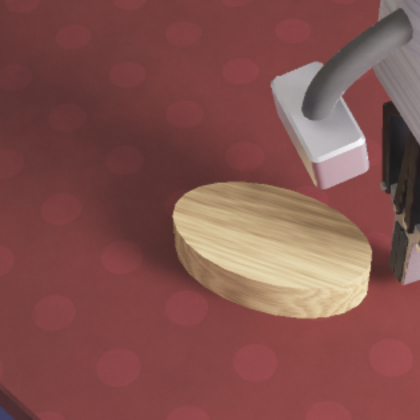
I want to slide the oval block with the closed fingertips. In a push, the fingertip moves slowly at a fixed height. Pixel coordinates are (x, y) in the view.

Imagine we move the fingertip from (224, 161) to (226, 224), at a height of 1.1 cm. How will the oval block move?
It slides, and turns counterclockwise by about 20° (seen from above).
